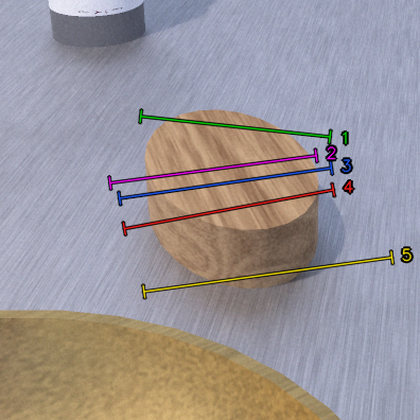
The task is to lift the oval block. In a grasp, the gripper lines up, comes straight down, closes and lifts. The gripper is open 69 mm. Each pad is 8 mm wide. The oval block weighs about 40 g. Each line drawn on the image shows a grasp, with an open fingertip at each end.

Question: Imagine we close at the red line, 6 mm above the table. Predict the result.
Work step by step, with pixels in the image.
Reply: Open fingertips: (124, 228) and (333, 189)
Way in: clear.
The fingers overlap it by 13 mm from their tips.
Width at the pads: 50 mm
Once gripped, the pads press on it head-on.
Weight: about 40 g
Center of mass: (229, 189), 6 mm horizontally from the middle of where it's gripped
The pads can hold that.
Answer: It's held firmly, and lifts cleanly.
